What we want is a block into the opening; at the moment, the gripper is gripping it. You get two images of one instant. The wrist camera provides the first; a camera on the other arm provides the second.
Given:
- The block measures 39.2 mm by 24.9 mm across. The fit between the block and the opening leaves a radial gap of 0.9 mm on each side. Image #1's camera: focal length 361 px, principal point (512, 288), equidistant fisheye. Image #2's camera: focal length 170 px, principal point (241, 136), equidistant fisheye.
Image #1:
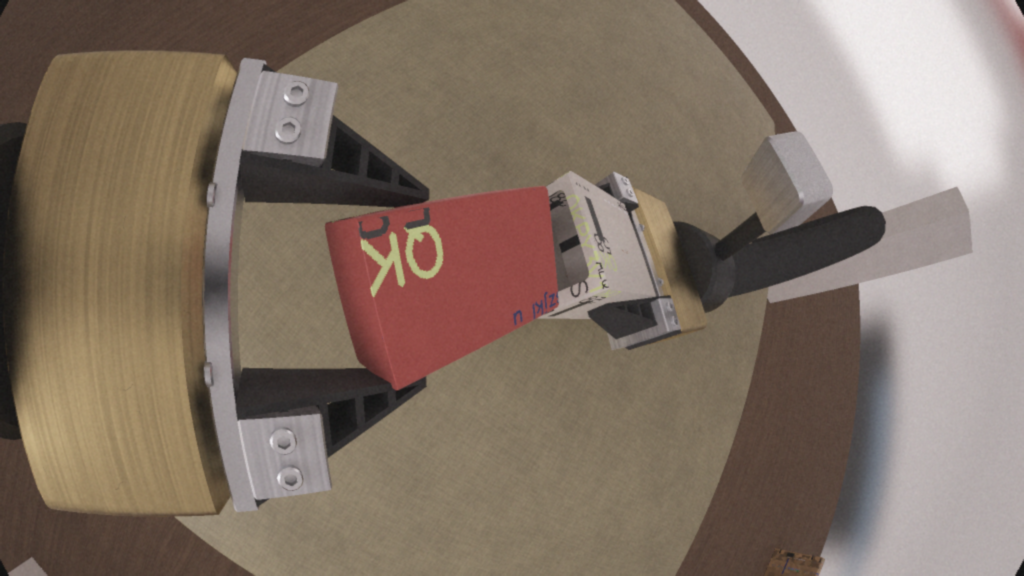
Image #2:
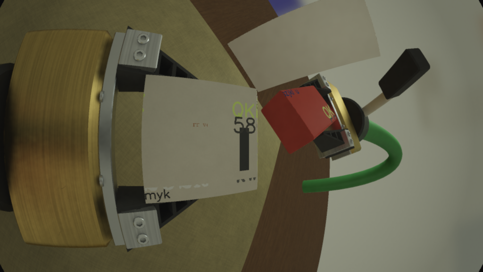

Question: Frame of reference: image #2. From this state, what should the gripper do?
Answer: Swing the block's back end 17° down in the image and 13° closer to the camera, pivoting on its tip. Twist it 27° counterclockwise, as seen from its back end. Move the block 11.3 mm down in the image and 7.7 mm farther from the camera. Then slide it straight in.

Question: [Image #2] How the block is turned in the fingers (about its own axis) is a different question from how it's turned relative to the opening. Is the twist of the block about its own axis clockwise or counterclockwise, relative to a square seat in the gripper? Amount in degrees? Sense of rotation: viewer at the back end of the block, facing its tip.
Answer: Clockwise, 7°

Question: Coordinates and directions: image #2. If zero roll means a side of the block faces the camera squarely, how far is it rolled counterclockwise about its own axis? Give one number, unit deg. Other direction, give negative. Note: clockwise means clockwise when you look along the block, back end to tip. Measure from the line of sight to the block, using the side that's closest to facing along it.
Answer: -11
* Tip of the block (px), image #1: (524, 247)
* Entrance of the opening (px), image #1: (550, 243)
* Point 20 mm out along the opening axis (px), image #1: (520, 234)
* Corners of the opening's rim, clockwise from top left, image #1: (517, 215), (562, 187), (590, 277), (538, 300)
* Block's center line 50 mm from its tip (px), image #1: (388, 291)
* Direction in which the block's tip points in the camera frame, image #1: [0.69, -0.29, 0.66]
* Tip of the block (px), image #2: (285, 123)
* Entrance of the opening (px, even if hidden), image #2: (240, 139)
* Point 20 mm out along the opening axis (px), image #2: (266, 139)
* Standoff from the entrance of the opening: 30.8 mm
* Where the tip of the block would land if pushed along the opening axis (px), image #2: (247, 120)
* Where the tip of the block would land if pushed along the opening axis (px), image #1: (573, 259)

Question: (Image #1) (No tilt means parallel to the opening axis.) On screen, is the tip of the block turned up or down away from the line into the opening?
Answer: up

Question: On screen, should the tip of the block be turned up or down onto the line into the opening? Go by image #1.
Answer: down
